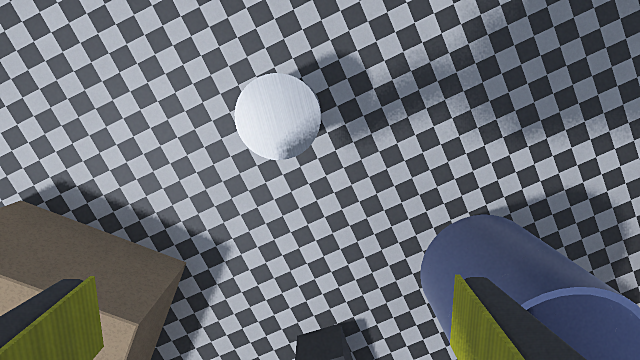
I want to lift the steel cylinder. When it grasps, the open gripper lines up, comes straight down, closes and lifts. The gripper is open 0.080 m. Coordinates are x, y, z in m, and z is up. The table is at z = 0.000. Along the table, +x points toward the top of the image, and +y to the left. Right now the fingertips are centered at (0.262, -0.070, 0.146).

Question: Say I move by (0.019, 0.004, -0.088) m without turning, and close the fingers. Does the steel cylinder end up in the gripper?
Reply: No
